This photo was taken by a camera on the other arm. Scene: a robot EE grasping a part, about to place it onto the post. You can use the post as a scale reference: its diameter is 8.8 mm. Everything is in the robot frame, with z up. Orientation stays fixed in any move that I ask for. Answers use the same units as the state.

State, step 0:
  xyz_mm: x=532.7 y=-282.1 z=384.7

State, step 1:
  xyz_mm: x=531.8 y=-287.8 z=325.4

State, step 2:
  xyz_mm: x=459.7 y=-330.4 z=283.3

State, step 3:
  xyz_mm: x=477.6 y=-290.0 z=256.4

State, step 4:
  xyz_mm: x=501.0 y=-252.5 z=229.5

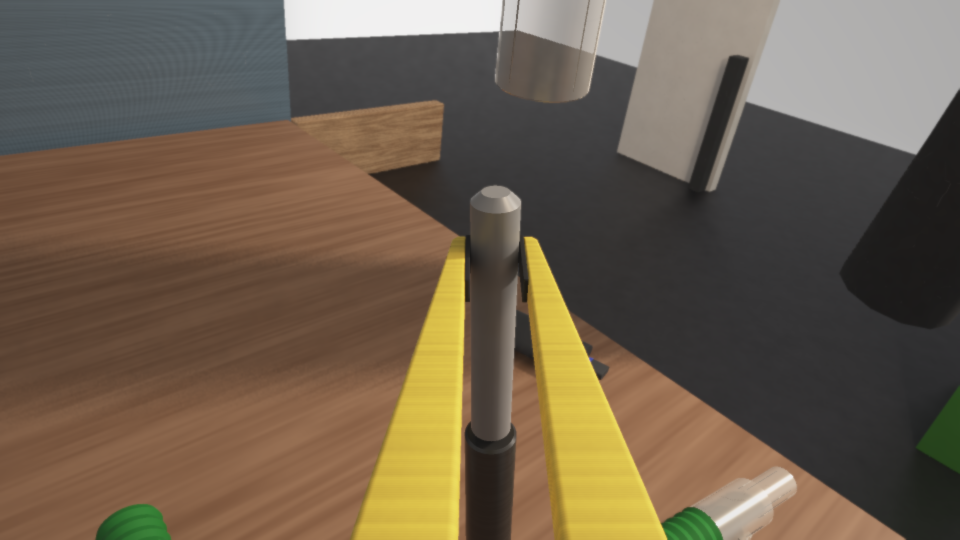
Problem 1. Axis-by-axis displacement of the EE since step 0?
x=-31.7 y=29.6 z=-155.2

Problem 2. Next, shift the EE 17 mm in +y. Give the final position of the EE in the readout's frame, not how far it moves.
x=501.0 y=-235.5 z=229.5
